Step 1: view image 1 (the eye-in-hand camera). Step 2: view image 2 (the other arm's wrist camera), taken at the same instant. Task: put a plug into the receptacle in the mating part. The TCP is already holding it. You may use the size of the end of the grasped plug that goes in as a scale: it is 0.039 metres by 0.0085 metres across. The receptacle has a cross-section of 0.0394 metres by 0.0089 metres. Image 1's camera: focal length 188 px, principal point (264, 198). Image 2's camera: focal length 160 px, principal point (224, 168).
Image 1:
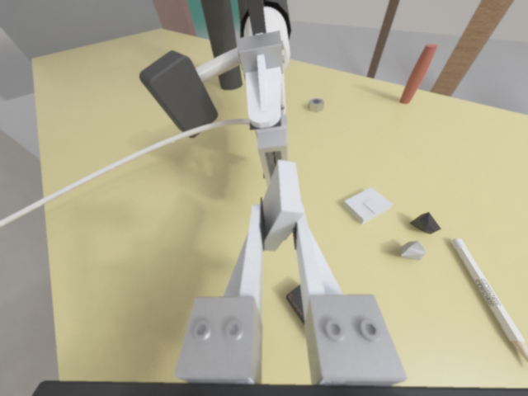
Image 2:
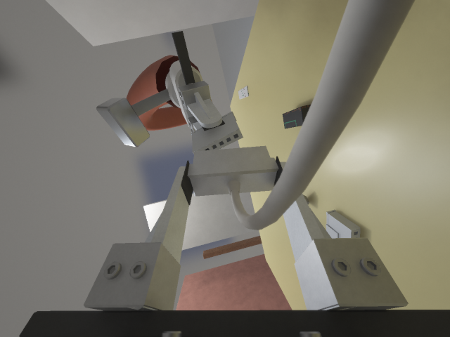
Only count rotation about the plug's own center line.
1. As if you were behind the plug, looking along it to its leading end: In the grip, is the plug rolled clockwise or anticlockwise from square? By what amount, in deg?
17.7° clockwise
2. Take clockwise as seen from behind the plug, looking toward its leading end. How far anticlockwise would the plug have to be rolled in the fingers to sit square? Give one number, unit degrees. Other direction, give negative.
+17.7
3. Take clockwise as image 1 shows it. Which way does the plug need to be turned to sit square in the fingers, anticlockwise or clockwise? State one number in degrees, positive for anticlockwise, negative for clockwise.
+17.7
